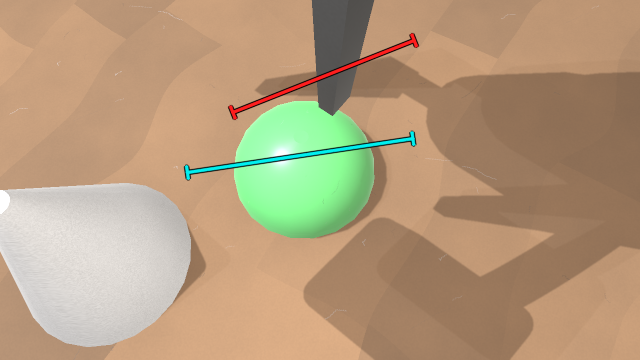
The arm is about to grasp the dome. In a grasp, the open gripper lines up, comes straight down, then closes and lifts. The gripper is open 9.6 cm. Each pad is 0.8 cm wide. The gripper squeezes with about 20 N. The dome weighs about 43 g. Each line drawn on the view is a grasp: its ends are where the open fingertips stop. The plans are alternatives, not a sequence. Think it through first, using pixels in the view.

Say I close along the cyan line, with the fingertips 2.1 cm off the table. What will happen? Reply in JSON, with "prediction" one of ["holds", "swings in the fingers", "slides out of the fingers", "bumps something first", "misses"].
Open fingertips: (187, 172) and (412, 138)
Way in: clear.
The fingers overlap it by 1.2 cm from their tips.
They meet a corner or a slope.
That's too steep for friction to hold.
Answer: {"prediction": "slides out of the fingers"}

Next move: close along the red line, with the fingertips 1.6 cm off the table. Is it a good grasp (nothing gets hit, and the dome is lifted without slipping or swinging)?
Open fingertips: (232, 112) and (414, 40)
Way in: clear.
Between the pads: nothing. They close 0.2 cm to the side of it.
Answer: No
